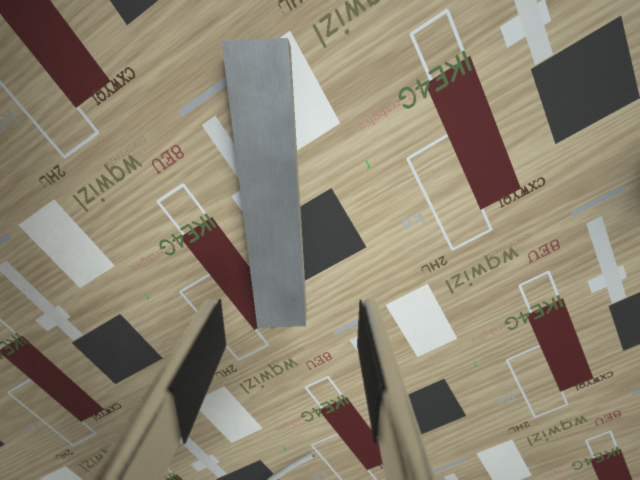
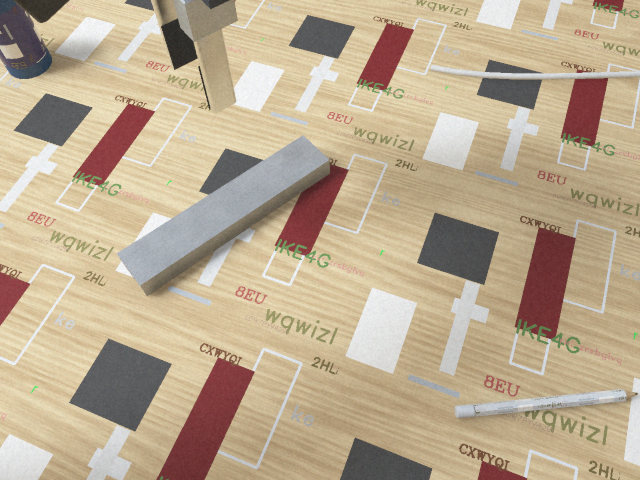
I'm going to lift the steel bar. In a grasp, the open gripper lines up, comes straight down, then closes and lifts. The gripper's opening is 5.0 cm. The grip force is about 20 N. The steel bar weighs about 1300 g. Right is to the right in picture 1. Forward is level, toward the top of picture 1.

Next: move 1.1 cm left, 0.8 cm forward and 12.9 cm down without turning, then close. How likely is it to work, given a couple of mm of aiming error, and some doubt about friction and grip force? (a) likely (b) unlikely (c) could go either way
b

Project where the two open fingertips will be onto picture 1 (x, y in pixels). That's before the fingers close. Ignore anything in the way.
[257, 212] and [324, 212]

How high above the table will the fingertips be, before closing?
1.1 cm

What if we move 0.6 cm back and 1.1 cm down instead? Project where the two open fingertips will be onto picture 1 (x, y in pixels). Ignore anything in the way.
[232, 319] and [354, 319]

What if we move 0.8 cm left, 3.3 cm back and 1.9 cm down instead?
[224, 359] and [332, 359]

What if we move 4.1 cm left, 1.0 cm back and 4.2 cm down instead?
[169, 289] and [267, 290]

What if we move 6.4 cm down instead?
[256, 255] and [344, 255]
